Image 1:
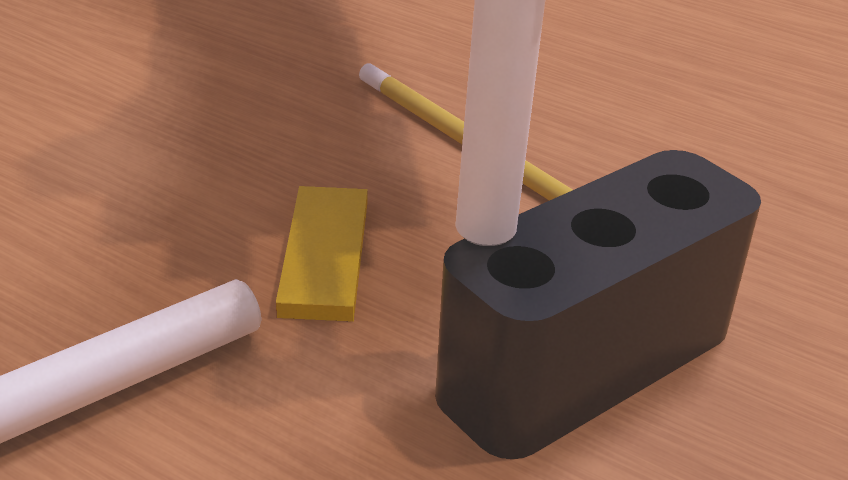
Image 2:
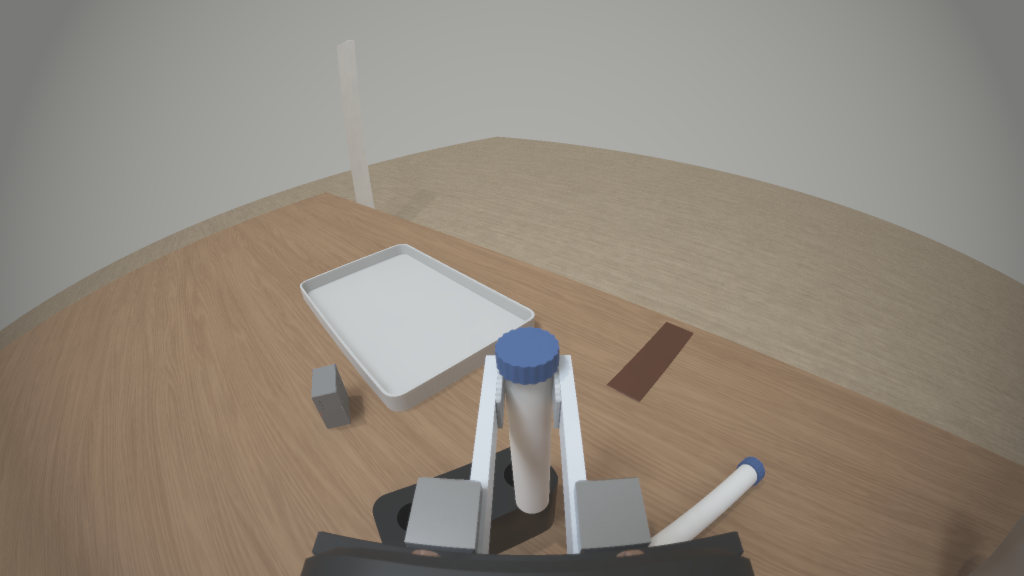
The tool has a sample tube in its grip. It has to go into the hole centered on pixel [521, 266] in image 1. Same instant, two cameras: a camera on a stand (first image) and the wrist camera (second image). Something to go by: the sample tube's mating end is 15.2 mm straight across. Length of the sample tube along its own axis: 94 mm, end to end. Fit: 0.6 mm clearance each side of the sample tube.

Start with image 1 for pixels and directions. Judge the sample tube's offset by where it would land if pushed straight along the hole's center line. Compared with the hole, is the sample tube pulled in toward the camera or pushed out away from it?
Pushed out
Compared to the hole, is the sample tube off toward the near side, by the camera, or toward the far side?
Toward the far side, 13.3 mm.
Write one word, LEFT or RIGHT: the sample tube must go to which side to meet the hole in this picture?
RIGHT
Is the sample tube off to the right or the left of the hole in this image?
The left
